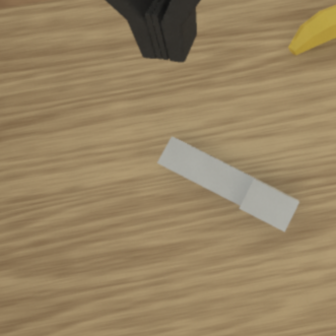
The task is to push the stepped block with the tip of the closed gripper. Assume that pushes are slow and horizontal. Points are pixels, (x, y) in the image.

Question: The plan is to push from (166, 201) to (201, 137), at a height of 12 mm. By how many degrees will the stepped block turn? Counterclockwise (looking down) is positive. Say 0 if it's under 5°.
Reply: -39

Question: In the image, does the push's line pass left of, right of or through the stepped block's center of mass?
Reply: Left of it

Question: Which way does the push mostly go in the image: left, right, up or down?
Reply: up
